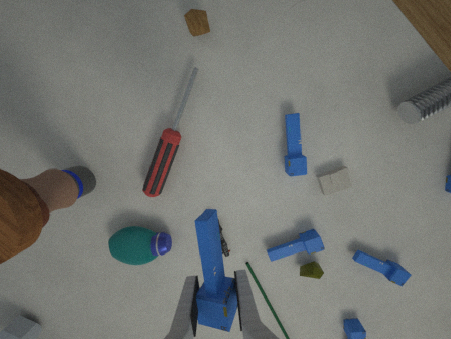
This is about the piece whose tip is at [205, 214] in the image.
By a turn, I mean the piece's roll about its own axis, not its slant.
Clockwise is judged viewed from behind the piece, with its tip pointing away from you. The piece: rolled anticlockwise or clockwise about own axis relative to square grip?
anticlockwise
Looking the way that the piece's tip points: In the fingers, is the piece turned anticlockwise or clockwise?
anticlockwise
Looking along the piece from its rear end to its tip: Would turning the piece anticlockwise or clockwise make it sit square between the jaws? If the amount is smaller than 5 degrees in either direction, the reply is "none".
clockwise
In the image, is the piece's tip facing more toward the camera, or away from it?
toward
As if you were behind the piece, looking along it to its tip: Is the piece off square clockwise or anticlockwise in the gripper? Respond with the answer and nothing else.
anticlockwise
